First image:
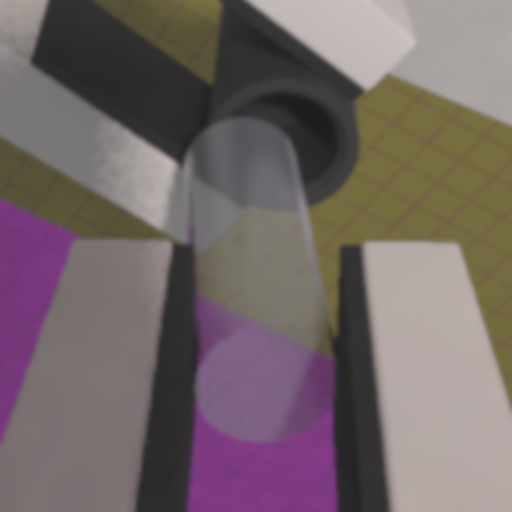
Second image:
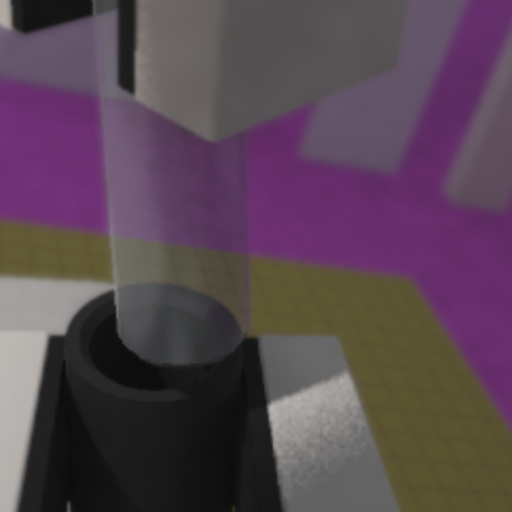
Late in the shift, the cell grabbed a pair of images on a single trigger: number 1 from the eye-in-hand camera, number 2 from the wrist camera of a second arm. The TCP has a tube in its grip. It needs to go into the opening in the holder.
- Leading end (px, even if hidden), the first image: (240, 162)
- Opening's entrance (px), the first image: (283, 146)
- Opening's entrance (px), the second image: (154, 337)
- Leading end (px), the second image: (184, 330)
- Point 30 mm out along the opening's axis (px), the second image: (158, 92)
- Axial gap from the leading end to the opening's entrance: 4.6 mm
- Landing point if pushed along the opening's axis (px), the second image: (183, 365)
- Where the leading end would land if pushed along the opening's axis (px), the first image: (241, 143)
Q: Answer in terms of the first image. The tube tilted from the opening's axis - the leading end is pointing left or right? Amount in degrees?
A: Left, 6°
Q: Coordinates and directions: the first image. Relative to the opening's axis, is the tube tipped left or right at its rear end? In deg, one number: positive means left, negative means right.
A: -6
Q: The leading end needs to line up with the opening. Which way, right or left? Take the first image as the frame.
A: Right
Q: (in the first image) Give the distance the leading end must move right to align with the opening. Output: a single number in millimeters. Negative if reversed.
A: 5.4
